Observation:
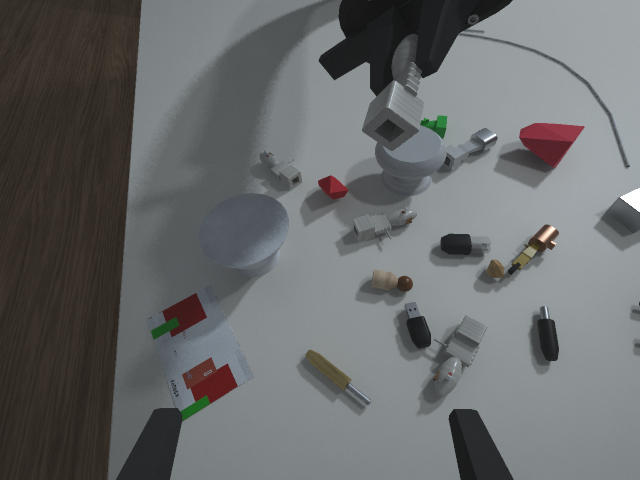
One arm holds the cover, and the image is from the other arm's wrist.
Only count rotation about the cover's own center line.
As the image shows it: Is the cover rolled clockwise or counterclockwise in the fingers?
counterclockwise
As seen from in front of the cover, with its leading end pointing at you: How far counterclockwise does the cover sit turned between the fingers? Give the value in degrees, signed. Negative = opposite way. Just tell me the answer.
18
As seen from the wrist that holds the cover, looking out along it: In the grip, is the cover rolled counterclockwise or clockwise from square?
clockwise
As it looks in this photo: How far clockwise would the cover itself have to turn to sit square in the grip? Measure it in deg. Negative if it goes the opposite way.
18
